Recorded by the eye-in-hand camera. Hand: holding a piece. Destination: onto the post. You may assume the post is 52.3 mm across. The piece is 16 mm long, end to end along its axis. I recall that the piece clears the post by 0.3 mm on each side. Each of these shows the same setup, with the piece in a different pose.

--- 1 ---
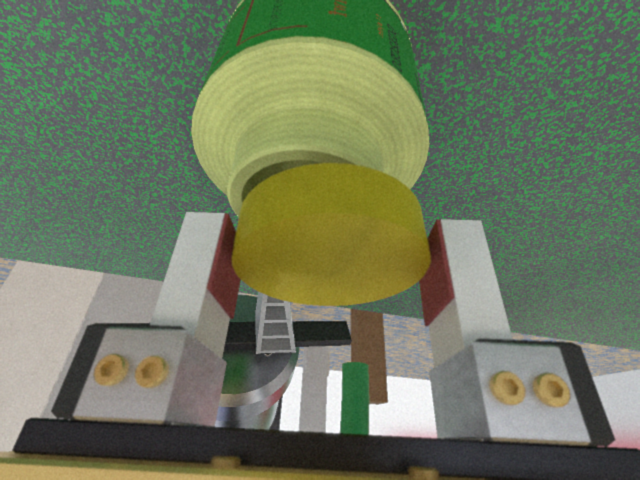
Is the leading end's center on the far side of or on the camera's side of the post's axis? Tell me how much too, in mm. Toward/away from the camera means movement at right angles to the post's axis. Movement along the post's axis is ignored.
camera's side, 0.8 mm
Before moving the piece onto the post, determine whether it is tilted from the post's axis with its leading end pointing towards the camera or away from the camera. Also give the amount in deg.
0°
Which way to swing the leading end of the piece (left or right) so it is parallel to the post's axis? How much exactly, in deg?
right, 2°
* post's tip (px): (306, 207)
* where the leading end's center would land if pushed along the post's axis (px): (330, 207)
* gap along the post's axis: 7.9 mm

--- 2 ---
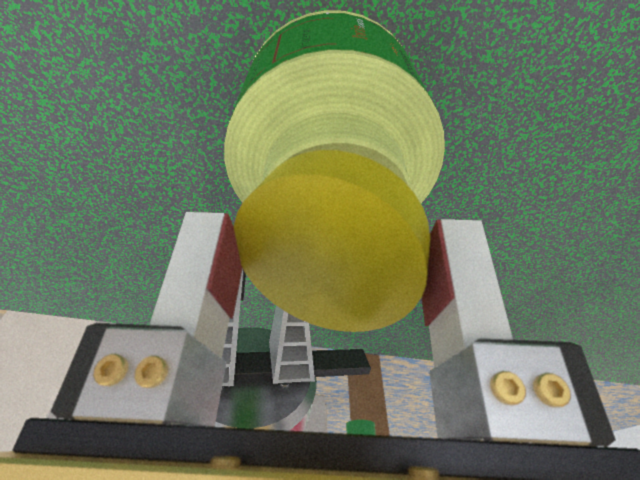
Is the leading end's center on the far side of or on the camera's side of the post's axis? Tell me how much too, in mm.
0.0 mm
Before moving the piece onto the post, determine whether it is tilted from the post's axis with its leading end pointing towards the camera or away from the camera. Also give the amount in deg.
away, 11°
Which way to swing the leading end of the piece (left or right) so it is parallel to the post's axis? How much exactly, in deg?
left, 17°
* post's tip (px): (335, 207)
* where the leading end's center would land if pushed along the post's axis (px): (335, 207)
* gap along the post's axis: 12.8 mm

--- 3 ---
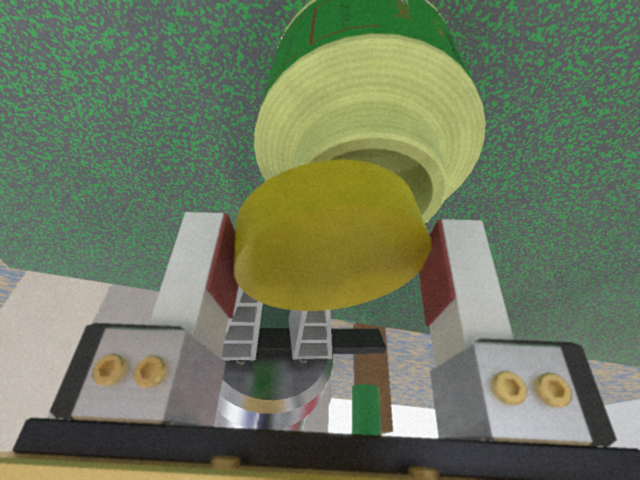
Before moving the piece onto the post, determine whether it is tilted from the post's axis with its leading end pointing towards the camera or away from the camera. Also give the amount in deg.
towards, 2°
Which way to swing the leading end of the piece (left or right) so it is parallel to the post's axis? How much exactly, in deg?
right, 10°
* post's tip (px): (367, 200)
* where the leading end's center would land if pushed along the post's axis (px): (328, 199)
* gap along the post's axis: 12.8 mm

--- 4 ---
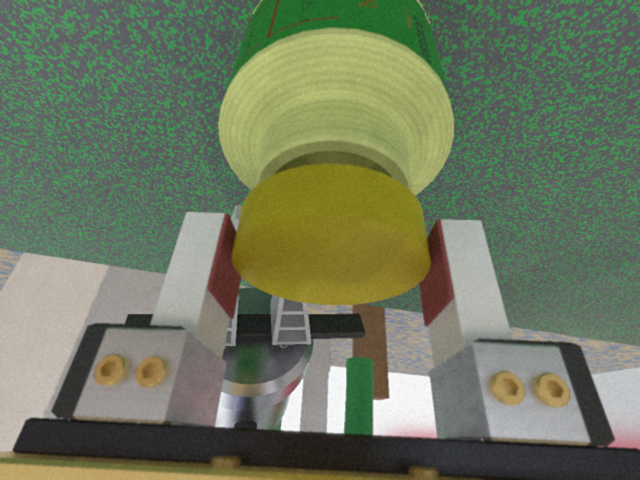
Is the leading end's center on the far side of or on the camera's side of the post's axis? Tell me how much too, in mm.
camera's side, 0.2 mm
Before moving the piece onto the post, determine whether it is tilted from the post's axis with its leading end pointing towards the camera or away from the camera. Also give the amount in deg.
0°
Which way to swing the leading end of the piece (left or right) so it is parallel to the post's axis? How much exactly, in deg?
0°
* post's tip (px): (332, 199)
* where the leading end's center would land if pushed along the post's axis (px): (332, 198)
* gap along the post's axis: 11.6 mm

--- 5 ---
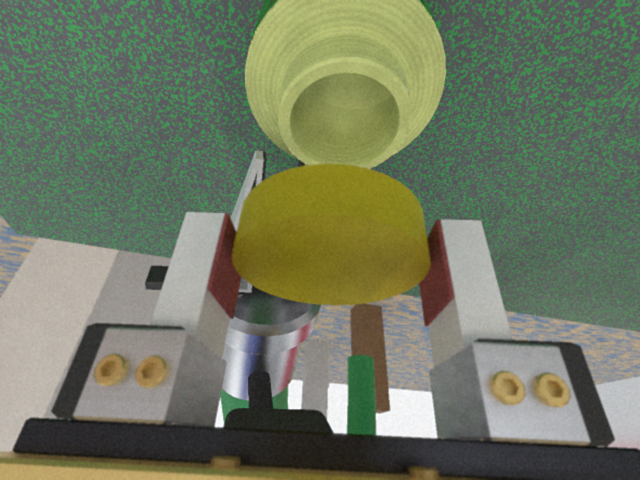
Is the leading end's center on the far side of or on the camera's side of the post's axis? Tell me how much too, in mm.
far side, 2.8 mm
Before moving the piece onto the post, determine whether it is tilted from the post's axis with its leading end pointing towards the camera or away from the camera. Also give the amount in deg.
towards, 3°
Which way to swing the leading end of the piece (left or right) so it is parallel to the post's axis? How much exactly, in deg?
left, 1°
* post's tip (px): (344, 126)
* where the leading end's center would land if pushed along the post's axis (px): (332, 133)
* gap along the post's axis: 47.3 mm

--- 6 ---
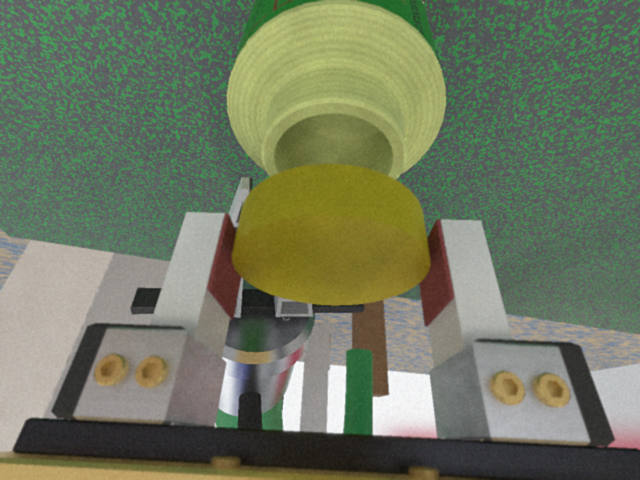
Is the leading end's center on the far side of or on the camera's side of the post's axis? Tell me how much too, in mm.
0.0 mm
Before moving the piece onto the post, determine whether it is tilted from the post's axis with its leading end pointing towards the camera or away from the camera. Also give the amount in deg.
0°
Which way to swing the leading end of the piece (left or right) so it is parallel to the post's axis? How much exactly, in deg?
0°
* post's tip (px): (333, 163)
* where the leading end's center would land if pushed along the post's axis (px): (333, 163)
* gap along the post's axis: 27.7 mm

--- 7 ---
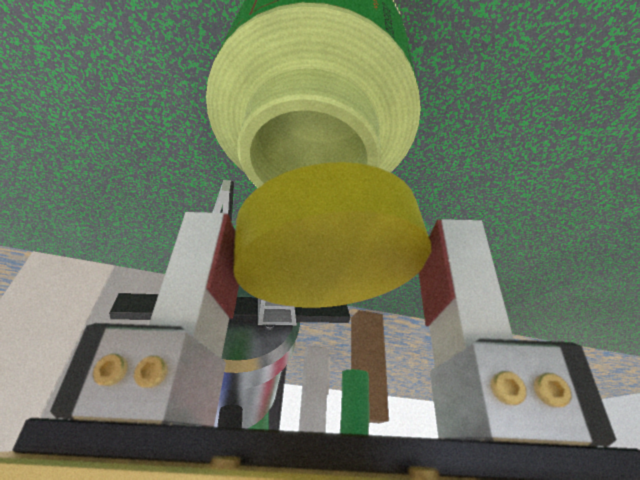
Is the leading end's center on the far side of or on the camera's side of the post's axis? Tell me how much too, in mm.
far side, 0.9 mm
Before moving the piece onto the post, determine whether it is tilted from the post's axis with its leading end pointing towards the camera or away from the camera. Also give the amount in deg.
towards, 2°
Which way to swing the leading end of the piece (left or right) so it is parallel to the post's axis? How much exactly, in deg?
right, 9°
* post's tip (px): (308, 163)
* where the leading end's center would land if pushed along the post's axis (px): (330, 167)
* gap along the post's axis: 28.2 mm

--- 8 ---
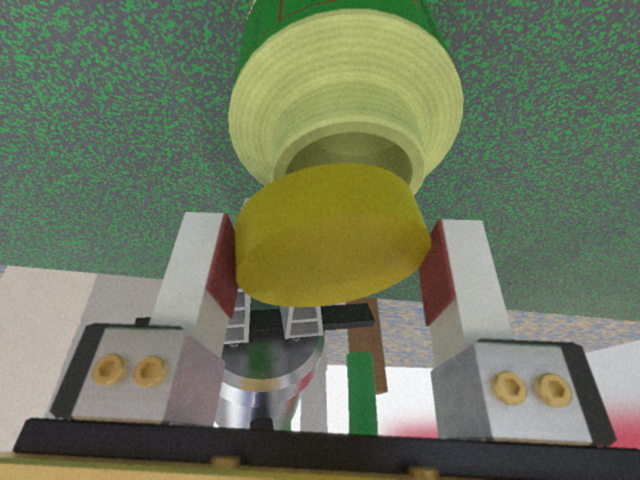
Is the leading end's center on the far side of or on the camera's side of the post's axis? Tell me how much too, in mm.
far side, 1.7 mm
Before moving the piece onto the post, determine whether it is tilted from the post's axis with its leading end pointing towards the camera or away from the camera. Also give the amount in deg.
towards, 1°
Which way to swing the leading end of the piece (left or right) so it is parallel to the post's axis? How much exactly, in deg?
right, 8°
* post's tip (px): (347, 183)
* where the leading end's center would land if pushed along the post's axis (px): (324, 188)
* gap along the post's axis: 16.2 mm
